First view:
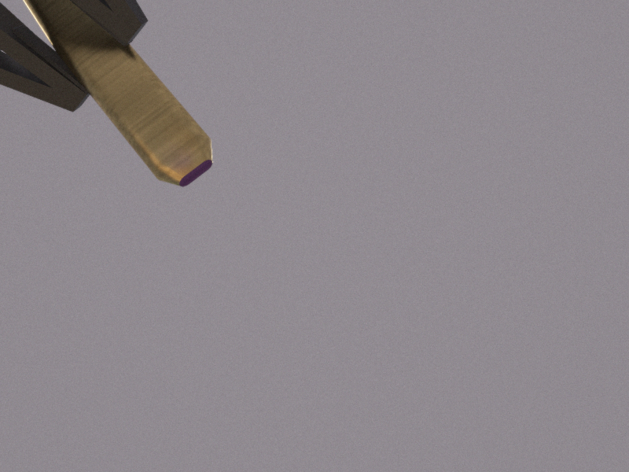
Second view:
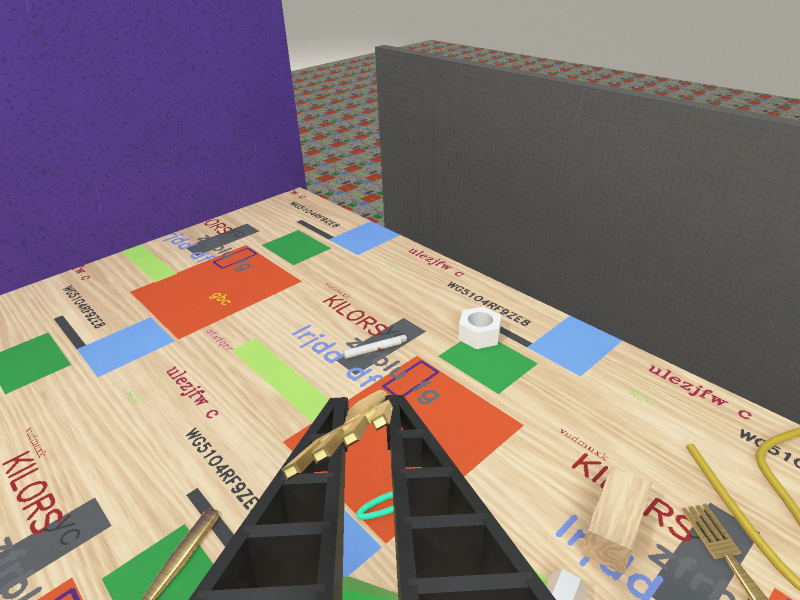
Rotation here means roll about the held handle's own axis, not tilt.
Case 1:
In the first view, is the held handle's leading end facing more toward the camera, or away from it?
toward
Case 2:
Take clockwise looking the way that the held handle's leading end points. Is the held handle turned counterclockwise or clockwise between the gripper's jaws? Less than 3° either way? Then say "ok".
counterclockwise
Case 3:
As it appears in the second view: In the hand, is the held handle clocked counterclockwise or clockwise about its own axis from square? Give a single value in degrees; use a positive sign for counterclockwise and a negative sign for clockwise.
26
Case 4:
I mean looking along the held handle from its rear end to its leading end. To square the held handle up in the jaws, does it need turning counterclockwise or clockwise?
clockwise
